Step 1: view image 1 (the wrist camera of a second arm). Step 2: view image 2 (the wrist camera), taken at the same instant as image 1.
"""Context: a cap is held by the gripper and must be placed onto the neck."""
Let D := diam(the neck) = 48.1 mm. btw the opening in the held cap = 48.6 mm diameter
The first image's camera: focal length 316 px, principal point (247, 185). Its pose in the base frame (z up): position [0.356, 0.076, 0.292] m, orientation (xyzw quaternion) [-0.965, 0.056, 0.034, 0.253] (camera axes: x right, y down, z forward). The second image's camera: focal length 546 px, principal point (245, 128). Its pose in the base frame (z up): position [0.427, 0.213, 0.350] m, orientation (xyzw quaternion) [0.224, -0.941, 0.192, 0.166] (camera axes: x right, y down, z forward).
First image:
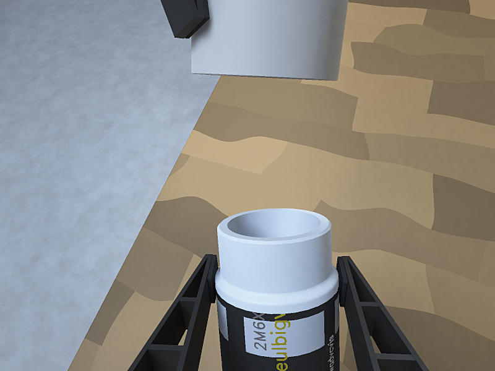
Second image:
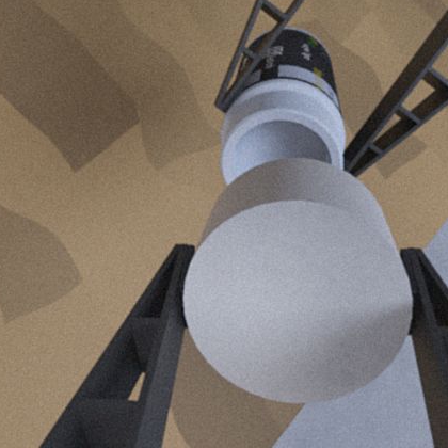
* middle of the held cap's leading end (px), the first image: (264, 77)
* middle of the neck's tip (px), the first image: (273, 221)
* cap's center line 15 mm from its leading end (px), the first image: (266, 32)
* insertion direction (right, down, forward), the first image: [0.06, 0.98, 0.18]
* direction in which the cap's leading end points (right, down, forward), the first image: [-0.05, 0.95, 0.32]
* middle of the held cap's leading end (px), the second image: (295, 244)
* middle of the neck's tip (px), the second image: (280, 166)
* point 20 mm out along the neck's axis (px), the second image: (279, 193)
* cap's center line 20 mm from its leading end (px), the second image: (295, 280)
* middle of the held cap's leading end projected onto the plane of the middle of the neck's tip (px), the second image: (295, 152)
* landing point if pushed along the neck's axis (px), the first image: (271, 228)
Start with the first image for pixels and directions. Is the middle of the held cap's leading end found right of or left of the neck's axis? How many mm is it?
0.9 mm left
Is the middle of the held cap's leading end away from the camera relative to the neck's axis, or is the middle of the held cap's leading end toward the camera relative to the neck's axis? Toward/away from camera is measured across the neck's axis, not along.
toward
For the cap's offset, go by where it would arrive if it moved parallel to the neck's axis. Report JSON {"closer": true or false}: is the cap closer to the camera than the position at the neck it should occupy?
{"closer": true}
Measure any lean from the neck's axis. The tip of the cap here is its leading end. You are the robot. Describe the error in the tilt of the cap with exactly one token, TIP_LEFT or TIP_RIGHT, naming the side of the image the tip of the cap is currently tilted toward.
TIP_LEFT
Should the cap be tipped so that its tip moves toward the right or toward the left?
Its tip should move toward the right.
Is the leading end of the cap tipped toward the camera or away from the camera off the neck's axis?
away
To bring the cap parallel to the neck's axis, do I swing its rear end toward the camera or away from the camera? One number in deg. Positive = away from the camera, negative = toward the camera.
+8
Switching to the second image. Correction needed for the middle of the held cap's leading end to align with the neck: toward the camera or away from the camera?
away
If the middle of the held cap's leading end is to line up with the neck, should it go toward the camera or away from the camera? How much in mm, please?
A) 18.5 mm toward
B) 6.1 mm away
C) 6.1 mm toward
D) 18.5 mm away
B
